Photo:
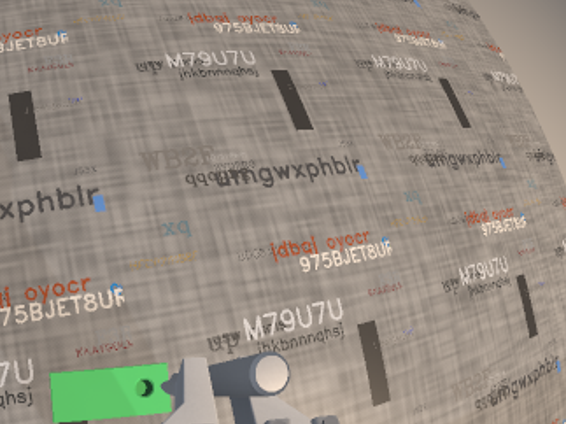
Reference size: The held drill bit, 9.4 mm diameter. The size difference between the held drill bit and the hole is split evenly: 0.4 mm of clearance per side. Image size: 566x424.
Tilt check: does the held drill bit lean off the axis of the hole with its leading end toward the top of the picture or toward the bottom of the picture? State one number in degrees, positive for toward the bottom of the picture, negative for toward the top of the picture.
0
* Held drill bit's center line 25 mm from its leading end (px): [184, 383]
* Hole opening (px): [144, 387]
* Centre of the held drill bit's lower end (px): [170, 384]
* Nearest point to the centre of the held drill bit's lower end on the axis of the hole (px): [171, 385]
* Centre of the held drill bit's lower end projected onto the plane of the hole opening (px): [144, 387]
